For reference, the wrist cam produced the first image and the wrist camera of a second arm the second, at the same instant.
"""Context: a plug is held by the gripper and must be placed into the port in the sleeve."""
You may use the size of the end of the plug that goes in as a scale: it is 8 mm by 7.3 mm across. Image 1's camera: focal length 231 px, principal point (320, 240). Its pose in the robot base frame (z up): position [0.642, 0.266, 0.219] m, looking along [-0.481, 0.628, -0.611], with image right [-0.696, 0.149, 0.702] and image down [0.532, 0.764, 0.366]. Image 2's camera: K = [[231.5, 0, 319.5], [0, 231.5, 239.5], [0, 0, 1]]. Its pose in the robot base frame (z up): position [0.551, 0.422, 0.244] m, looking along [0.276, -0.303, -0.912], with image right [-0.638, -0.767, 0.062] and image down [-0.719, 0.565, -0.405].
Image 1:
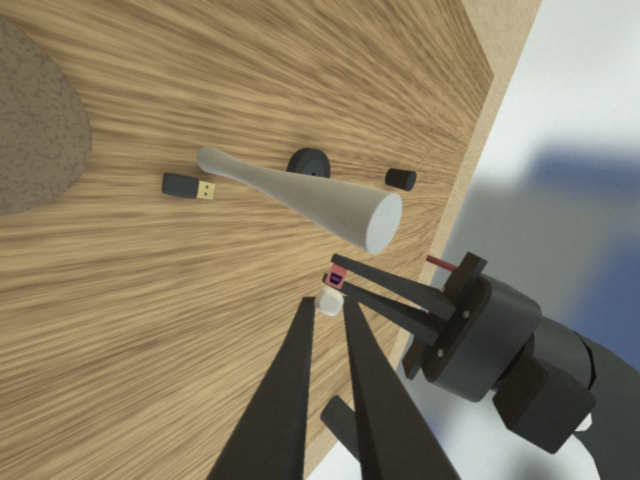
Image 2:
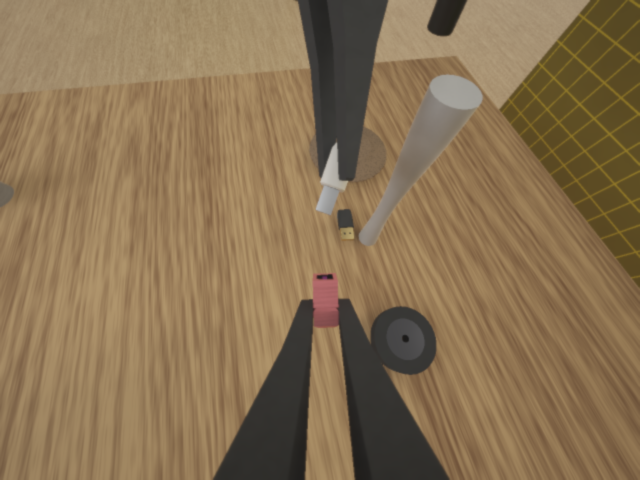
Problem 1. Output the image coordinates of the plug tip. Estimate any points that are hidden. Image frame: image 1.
(328, 296)

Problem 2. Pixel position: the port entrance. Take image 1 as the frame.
(335, 279)

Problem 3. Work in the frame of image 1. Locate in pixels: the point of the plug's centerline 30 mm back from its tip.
(328, 302)

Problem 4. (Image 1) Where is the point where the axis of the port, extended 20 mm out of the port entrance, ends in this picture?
(331, 289)

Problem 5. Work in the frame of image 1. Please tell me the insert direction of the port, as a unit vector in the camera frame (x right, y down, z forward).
[0.19, -0.18, 0.97]

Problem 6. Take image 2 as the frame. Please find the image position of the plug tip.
(323, 212)

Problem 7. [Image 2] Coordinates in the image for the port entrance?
(324, 276)

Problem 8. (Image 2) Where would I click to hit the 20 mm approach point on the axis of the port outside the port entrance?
(323, 236)

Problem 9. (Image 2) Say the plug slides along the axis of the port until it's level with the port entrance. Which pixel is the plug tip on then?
(324, 276)

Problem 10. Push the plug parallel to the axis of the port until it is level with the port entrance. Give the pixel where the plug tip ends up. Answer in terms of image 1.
(335, 279)

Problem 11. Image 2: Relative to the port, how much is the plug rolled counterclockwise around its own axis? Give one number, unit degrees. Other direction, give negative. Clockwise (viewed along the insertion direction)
-2

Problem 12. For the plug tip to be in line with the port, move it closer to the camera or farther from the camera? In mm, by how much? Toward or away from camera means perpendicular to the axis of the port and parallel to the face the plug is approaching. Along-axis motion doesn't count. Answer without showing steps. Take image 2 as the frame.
0.0 mm

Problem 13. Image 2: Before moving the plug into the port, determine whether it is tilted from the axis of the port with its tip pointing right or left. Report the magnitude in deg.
left, 21°

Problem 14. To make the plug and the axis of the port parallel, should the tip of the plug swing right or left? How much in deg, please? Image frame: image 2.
right, 21°

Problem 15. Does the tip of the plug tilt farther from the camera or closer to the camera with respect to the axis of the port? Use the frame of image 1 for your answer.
farther

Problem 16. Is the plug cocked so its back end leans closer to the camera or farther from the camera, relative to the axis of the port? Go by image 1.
closer
